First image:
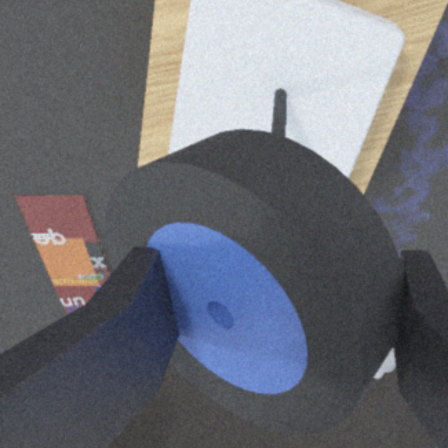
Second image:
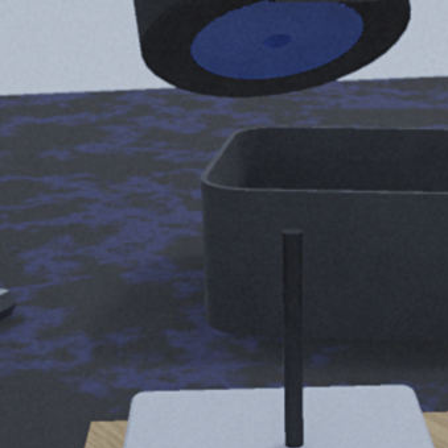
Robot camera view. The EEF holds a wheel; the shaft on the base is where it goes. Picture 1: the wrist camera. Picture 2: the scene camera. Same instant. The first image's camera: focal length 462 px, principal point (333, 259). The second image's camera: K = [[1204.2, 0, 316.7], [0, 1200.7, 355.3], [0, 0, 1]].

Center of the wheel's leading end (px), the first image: (278, 264)
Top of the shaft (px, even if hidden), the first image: (277, 159)
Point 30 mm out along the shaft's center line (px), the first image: (273, 218)
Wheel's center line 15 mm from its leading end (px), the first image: (232, 305)
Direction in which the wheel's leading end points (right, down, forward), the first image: [0.49, -0.49, 0.72]
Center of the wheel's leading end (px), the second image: (277, 41)
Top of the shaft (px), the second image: (292, 231)
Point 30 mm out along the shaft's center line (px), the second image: (291, 98)
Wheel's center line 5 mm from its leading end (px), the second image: (273, 19)
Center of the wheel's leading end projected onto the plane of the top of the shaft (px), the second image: (279, 234)
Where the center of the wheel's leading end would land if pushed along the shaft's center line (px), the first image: (282, 171)

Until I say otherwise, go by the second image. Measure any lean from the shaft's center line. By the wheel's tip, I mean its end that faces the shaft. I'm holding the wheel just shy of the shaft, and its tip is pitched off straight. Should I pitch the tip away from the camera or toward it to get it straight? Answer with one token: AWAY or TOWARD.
AWAY

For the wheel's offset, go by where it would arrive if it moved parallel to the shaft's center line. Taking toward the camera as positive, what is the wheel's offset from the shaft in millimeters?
2.4 mm

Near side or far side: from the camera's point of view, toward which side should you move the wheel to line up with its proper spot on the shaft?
Far side

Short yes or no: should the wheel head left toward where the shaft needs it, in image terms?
No

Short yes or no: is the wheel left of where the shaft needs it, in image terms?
Yes

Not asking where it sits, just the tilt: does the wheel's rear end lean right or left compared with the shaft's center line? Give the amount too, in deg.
Left, 9°

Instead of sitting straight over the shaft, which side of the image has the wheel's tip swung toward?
Right

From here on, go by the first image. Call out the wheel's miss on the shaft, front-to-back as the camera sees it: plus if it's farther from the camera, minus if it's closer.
+3.4 mm

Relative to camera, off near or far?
Far
